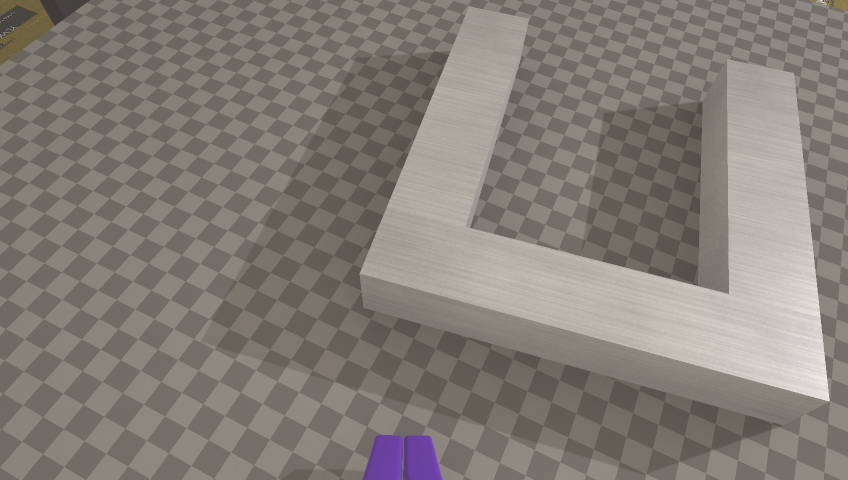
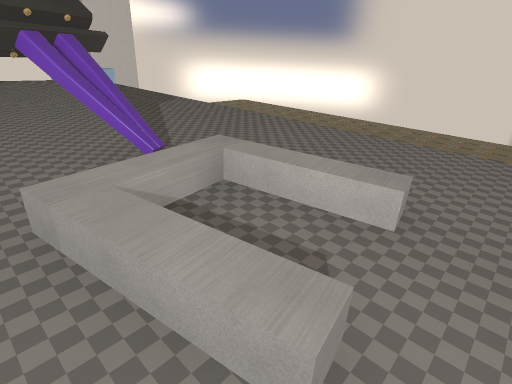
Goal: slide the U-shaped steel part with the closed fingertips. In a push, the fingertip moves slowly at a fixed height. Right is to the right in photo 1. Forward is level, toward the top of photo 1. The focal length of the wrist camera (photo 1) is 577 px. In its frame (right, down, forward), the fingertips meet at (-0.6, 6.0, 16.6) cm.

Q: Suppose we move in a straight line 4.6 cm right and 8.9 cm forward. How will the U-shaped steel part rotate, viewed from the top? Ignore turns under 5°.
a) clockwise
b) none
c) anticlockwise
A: a
